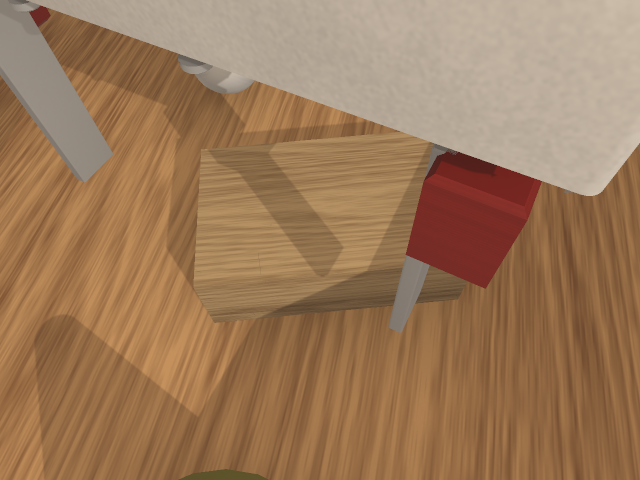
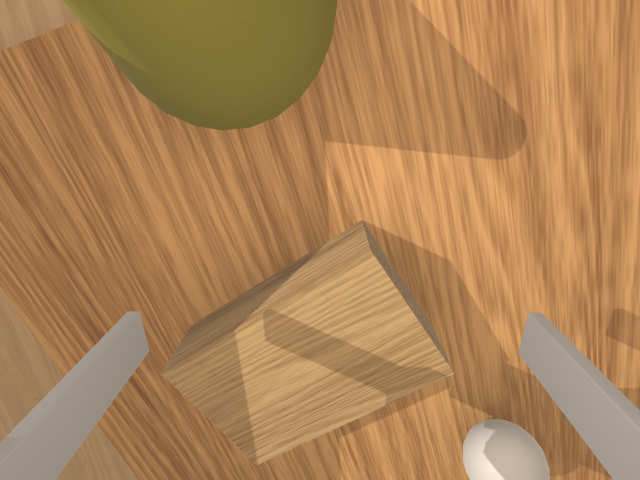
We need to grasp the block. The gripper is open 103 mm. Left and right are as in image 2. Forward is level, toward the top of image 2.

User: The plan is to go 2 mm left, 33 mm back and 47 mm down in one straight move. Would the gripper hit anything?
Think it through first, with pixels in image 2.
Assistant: Path of the gripper's tip: [330, 332] to [324, 328]
Height above the table: 57 mm to 10 mm
After 43 mm, a finger hits the block at [189, 357].
Answer: Yes.
